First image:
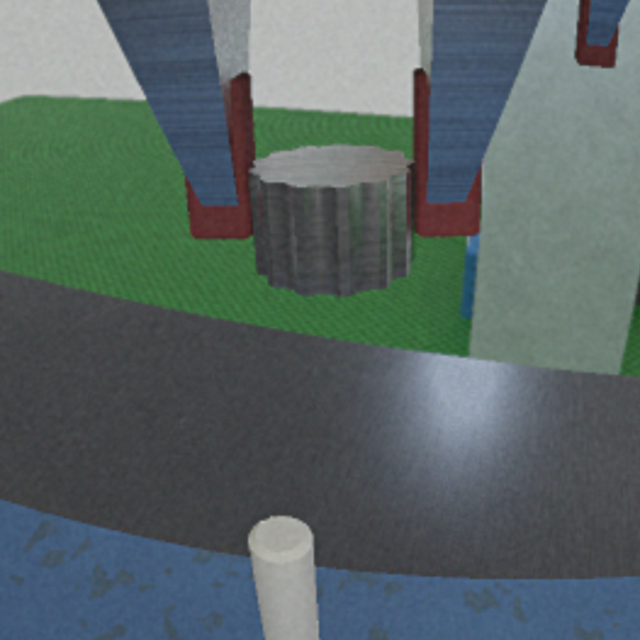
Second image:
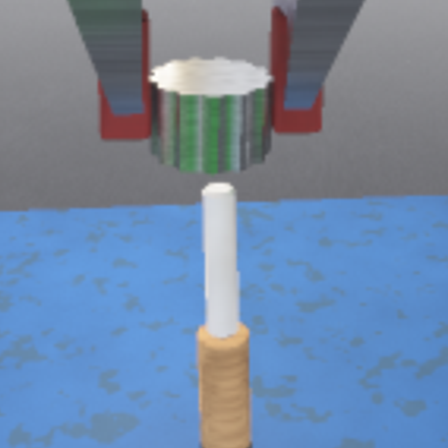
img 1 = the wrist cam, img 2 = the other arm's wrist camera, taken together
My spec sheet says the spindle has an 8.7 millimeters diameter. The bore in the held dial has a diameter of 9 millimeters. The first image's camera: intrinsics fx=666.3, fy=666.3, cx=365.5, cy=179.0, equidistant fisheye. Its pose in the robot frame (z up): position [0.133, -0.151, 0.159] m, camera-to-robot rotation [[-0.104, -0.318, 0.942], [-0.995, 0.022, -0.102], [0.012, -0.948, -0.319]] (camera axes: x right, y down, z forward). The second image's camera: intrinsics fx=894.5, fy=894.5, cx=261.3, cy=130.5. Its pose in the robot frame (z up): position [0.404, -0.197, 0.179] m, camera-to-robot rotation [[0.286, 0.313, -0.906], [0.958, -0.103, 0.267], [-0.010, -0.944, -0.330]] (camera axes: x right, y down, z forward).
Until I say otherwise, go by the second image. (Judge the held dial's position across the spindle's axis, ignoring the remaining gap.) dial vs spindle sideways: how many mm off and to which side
2 mm, left
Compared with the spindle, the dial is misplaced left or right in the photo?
Left
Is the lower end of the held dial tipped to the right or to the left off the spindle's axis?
left
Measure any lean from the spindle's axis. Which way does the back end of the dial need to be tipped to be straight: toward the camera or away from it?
The back end needs to be tipped away from the camera.
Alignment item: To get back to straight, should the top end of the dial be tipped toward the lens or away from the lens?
The top end should be tipped 2° away from the lens.
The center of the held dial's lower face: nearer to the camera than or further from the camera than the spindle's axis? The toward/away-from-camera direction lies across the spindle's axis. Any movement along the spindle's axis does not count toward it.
nearer
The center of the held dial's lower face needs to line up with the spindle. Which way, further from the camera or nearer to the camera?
further
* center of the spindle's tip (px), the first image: [280, 534]
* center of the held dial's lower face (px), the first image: [334, 262]
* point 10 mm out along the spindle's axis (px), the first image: [274, 483]
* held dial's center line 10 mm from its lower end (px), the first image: [332, 203]
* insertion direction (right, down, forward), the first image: [-0.01, 0.95, 0.32]
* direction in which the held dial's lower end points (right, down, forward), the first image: [0.02, 0.96, 0.28]
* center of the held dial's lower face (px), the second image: [210, 149]
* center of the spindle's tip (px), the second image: [218, 187]
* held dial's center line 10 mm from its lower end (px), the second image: [210, 105]
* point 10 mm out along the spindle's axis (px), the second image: [217, 151]
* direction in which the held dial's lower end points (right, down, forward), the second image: [-0.03, 0.93, 0.36]
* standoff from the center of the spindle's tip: 24 mm
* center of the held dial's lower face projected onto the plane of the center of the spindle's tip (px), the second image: [213, 251]
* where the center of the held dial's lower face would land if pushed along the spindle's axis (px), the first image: [336, 383]
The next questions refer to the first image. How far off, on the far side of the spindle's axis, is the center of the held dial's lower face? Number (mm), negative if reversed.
+35
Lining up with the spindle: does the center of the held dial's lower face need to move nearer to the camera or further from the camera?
nearer
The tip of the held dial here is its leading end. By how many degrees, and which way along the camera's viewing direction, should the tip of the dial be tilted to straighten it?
3° away from the camera
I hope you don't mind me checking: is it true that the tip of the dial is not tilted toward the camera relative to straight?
No
